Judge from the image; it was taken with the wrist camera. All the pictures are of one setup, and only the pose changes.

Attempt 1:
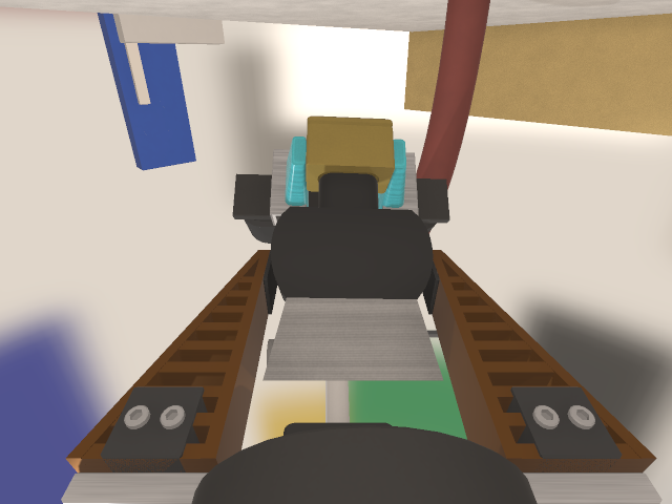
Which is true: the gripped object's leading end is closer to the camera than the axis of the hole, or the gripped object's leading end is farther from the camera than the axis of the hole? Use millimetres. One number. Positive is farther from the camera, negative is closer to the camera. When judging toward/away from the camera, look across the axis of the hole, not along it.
-0.2
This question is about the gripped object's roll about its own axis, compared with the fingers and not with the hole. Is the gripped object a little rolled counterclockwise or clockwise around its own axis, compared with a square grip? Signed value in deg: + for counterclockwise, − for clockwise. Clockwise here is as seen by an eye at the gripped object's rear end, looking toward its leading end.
-4
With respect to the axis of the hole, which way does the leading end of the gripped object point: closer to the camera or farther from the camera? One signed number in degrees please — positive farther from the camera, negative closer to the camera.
0
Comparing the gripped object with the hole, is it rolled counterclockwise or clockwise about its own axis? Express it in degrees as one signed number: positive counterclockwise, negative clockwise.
0
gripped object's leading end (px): (348, 180)
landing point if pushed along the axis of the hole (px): (348, 179)

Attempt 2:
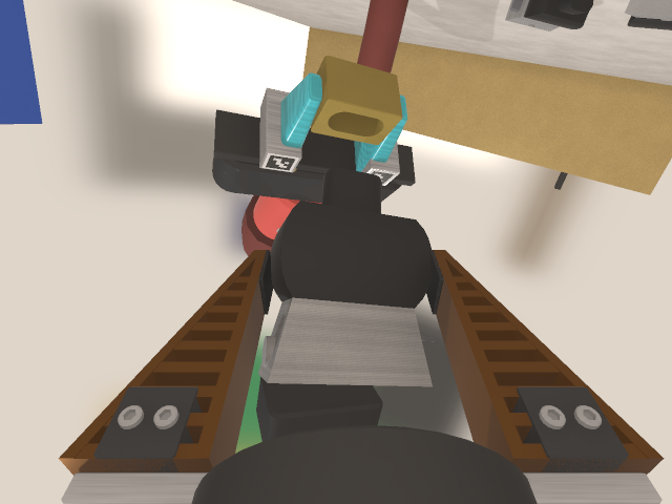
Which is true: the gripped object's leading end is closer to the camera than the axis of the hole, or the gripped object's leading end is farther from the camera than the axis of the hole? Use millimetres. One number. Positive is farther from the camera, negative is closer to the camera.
-3.8
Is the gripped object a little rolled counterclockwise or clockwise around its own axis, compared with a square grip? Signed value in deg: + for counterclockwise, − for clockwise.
-18
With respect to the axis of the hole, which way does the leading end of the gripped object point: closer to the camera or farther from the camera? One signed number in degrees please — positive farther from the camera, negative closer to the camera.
-4
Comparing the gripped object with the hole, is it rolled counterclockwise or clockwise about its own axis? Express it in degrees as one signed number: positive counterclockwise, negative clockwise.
+5
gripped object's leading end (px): (353, 176)
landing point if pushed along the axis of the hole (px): (348, 120)

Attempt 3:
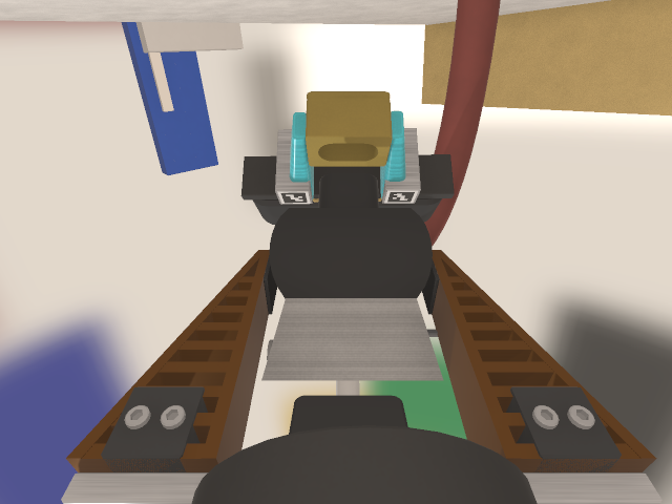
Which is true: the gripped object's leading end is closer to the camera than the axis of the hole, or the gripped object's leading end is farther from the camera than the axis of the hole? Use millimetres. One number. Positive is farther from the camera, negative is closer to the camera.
0.0
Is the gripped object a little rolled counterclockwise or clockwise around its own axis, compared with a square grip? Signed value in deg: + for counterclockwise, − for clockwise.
0
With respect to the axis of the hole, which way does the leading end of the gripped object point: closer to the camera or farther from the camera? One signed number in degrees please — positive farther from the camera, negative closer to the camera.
0
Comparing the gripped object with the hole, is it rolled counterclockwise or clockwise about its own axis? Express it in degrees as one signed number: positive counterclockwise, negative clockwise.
0
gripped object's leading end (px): (348, 180)
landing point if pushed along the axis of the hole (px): (348, 152)

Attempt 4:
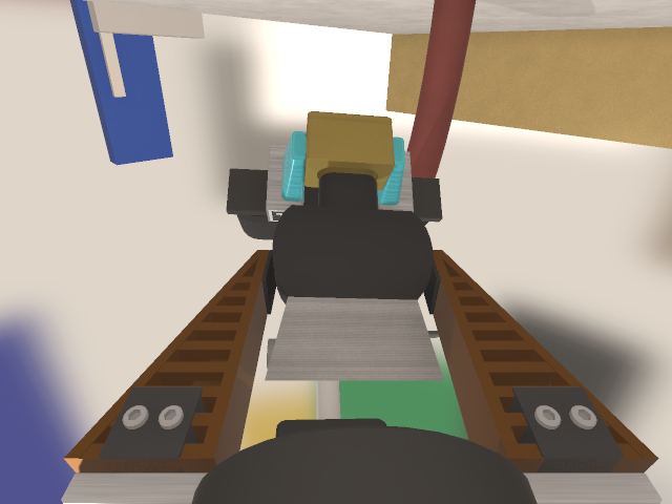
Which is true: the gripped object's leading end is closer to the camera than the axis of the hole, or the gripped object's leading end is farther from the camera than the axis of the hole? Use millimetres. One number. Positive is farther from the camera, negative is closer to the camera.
0.0
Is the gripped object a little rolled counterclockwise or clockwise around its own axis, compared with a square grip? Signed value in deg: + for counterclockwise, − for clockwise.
-7
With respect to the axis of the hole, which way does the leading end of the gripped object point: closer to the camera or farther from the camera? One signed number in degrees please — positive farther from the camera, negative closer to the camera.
0
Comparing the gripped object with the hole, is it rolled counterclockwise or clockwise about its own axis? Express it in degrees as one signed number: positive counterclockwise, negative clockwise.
0
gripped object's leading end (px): (347, 180)
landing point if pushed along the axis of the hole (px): (347, 176)

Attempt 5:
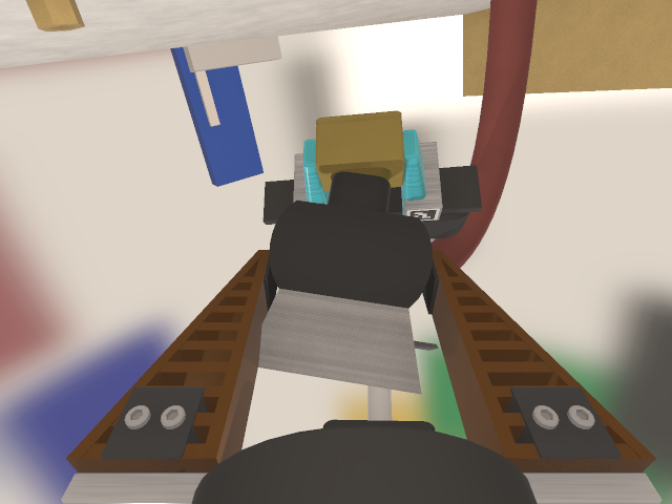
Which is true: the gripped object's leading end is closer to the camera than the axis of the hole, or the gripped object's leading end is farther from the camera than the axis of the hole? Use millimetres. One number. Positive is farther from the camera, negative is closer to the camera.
0.0
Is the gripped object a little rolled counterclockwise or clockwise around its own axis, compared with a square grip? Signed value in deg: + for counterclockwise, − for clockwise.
0
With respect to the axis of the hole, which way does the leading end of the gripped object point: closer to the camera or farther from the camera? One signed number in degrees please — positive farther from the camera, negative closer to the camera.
0
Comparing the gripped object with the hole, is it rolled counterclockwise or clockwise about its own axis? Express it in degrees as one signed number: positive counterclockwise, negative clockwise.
-8
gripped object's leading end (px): (361, 180)
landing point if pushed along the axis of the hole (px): (361, 176)

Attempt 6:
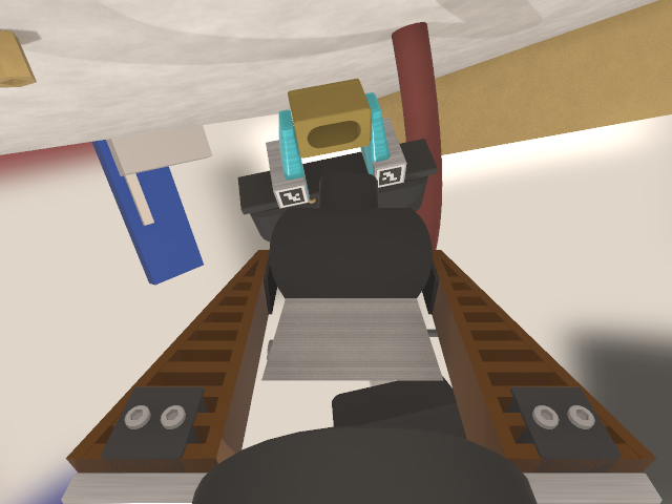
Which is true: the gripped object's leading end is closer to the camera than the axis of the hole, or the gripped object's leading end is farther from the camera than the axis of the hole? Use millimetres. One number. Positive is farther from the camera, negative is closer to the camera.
-3.3
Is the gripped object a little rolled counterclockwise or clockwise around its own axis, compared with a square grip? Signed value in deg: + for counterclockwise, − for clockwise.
0
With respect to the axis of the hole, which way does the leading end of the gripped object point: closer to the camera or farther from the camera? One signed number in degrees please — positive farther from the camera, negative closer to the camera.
-10
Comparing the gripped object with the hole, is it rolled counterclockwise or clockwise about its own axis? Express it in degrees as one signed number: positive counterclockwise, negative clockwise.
-2
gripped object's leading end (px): (348, 180)
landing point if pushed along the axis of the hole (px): (333, 129)

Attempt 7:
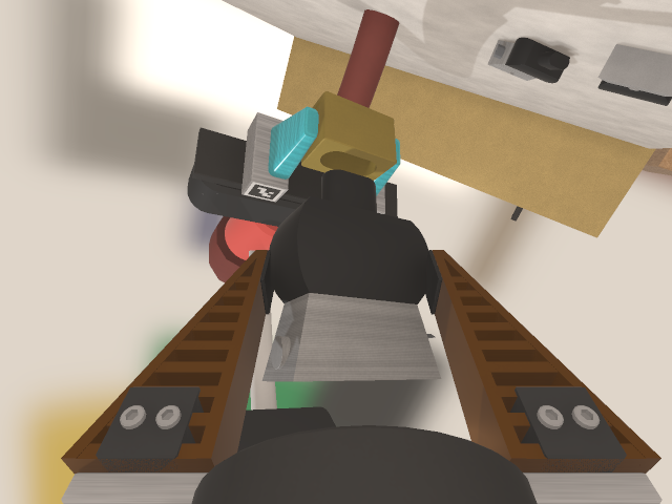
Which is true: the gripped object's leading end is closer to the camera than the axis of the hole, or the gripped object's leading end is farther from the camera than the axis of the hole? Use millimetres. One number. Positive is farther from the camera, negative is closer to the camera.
-0.2
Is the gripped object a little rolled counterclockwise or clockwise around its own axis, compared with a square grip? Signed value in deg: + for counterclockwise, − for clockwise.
-30
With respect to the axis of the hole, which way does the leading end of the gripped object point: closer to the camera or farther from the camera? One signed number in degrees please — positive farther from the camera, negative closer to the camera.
0
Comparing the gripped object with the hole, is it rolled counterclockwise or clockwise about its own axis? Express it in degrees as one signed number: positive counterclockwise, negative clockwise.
0
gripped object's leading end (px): (348, 180)
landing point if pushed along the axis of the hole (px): (348, 164)

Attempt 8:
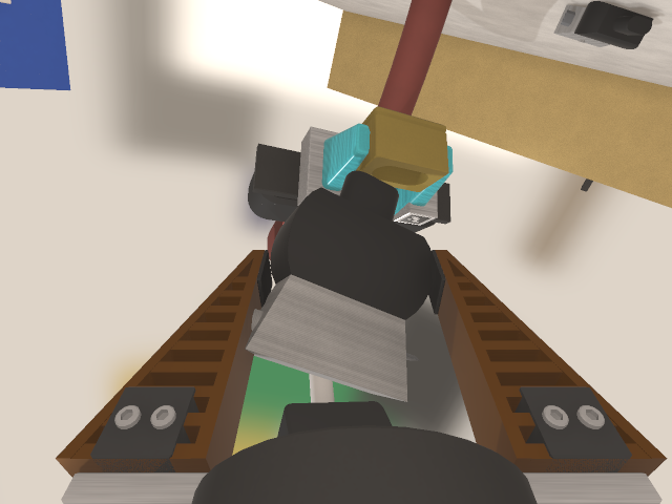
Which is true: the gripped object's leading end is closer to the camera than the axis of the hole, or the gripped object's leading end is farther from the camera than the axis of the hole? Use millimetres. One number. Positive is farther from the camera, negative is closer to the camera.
-4.3
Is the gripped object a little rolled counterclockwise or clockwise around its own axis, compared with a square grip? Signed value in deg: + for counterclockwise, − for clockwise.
-24
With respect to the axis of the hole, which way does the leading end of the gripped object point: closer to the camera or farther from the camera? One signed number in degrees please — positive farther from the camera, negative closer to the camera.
+9
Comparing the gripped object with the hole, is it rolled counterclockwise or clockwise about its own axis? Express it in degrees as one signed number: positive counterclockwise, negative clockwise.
-1
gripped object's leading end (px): (373, 185)
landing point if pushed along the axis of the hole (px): (373, 172)
